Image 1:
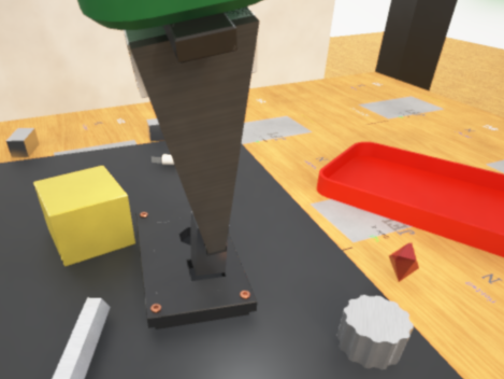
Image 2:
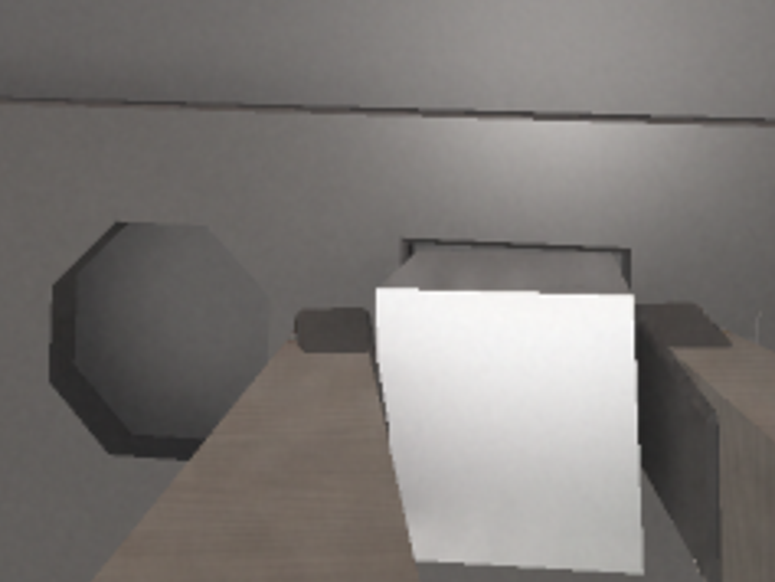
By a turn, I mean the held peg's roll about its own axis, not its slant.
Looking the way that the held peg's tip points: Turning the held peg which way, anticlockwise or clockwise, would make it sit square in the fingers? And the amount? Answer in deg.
1° anticlockwise
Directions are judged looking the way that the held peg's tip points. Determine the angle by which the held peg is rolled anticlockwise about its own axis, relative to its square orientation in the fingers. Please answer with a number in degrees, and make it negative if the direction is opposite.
-1
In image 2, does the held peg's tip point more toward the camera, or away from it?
away
